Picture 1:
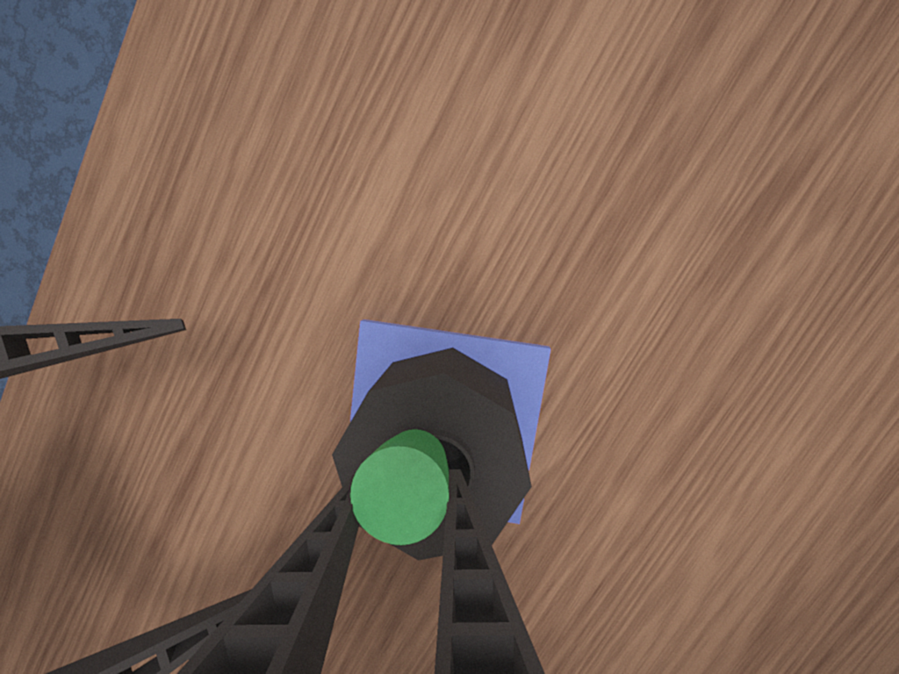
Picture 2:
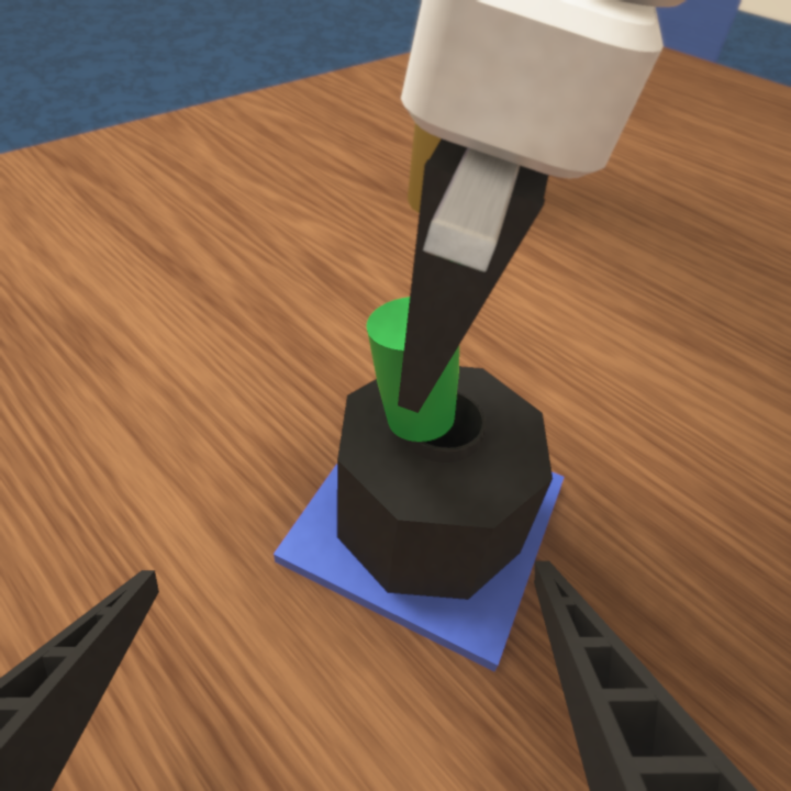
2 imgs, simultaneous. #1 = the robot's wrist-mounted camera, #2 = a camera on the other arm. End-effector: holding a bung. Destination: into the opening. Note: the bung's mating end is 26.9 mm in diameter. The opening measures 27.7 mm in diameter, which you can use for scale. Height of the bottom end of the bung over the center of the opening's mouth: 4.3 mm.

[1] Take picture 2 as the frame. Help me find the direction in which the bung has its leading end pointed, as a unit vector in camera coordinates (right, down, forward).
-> [0.09, 0.75, 0.66]
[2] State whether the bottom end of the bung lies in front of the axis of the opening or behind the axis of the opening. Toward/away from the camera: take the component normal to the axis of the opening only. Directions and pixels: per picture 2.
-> in front
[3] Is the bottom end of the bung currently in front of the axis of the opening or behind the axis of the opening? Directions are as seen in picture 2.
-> in front
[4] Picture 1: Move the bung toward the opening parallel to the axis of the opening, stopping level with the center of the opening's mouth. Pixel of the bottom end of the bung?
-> (416, 455)
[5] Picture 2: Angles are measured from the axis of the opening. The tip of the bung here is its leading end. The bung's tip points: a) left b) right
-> b
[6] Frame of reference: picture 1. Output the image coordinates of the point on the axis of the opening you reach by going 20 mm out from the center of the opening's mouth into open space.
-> (428, 499)
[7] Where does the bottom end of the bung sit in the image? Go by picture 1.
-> (415, 460)
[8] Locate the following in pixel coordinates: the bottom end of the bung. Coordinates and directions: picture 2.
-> (421, 417)
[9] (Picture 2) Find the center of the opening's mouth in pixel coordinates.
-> (443, 417)
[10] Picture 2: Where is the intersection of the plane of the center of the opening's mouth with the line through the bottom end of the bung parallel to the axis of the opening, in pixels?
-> (419, 425)
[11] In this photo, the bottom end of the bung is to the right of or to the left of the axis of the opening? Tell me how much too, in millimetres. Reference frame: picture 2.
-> left, 7.8 mm
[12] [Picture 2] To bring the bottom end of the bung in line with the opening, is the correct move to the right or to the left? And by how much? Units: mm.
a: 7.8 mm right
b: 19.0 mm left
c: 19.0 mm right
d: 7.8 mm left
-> a
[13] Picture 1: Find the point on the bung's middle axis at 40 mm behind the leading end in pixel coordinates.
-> (399, 495)
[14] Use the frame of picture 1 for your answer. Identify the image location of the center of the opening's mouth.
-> (434, 473)
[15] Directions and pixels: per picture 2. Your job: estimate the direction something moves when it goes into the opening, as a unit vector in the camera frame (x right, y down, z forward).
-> [-0.07, 0.69, 0.72]
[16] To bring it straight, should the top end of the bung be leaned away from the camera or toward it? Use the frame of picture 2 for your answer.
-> Lean it 3 degrees toward the camera.
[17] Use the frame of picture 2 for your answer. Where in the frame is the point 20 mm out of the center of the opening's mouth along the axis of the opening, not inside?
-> (451, 377)
